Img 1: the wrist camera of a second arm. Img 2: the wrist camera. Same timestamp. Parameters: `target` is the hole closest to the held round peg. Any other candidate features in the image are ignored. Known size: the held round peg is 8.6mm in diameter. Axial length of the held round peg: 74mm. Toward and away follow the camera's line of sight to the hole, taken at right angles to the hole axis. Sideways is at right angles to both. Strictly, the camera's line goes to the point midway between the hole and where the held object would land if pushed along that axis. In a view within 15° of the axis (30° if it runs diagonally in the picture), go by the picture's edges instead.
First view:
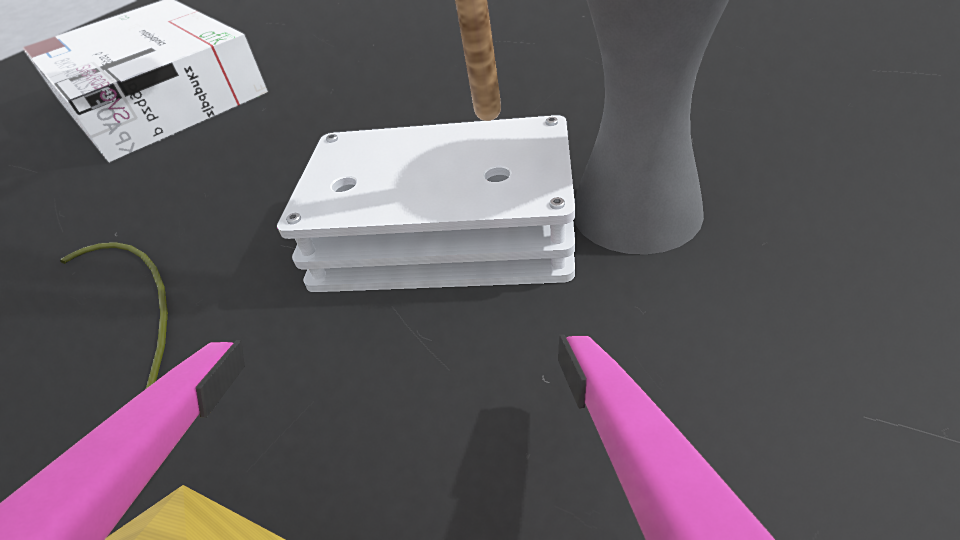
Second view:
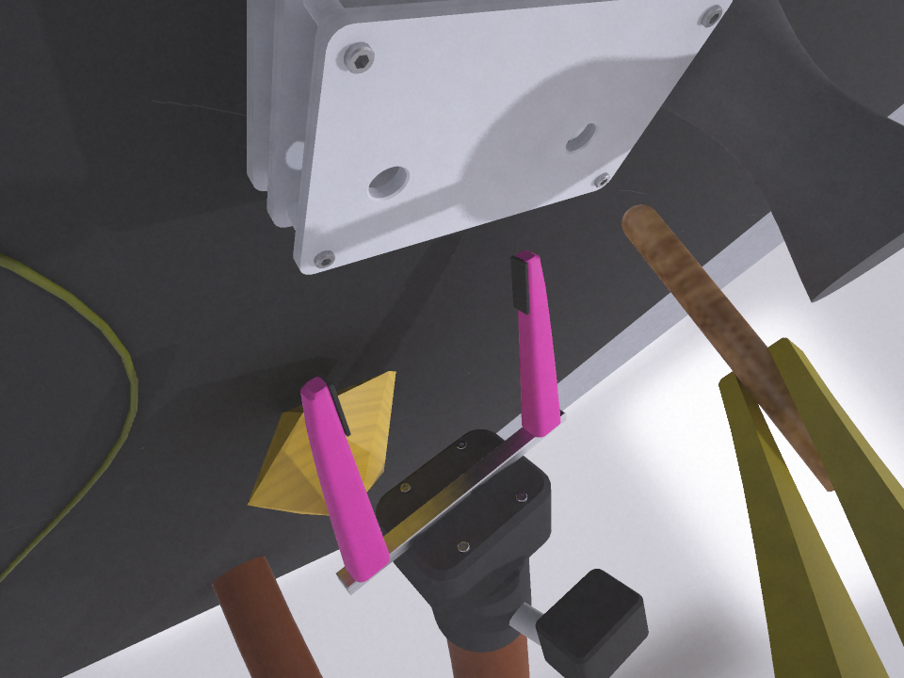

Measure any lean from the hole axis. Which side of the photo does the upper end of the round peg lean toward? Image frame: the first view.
The left.

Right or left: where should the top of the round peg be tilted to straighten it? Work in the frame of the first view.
right

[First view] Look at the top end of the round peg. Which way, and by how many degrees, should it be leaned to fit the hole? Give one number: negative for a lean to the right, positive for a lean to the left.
-2°

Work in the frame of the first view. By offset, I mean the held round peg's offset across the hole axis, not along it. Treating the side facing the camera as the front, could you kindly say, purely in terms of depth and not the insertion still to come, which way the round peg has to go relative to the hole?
Toward the back
